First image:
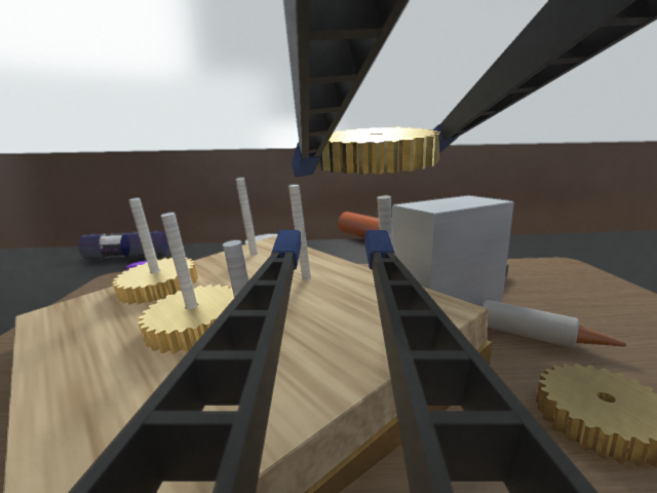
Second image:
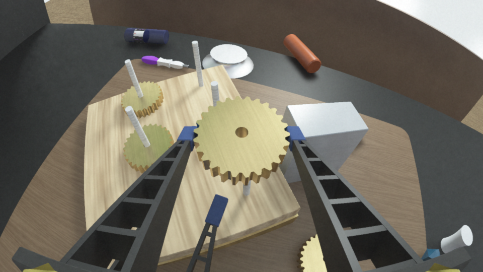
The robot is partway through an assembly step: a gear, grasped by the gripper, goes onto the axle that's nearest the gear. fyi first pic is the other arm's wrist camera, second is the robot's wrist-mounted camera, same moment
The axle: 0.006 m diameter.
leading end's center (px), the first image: [375, 161]
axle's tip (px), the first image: [384, 197]
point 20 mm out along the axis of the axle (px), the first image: [381, 151]
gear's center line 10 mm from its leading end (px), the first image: [375, 136]
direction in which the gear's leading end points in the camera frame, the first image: [0.05, 0.92, 0.38]
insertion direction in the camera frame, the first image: [0.10, 0.94, 0.33]
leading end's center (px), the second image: [241, 143]
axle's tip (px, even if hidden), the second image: [248, 154]
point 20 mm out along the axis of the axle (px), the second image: [248, 135]
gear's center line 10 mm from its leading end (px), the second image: [241, 133]
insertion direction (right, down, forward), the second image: [0.00, 0.60, 0.80]
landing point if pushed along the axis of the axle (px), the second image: [241, 158]
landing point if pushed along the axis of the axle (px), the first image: [377, 199]

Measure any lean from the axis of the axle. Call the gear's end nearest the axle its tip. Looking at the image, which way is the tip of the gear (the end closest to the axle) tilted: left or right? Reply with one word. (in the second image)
left

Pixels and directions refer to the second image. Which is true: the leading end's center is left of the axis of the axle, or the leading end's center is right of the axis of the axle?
left

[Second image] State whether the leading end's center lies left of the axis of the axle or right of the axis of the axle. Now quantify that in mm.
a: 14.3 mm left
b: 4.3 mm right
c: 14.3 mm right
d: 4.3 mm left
d

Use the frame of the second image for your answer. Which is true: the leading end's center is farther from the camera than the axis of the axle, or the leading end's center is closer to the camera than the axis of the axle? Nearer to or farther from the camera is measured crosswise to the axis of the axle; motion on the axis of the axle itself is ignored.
closer

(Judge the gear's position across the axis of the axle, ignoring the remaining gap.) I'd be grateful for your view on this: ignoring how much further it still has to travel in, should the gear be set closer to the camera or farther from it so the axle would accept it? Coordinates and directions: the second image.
farther

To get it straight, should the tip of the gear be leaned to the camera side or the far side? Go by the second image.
Lean it 4° to the camera side.

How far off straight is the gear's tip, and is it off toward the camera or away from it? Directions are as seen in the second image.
4°, away from the camera

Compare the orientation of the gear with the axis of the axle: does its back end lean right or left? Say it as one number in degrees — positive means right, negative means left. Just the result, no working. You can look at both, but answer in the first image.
+3

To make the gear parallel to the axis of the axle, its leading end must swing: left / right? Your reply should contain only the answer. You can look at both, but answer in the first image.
right
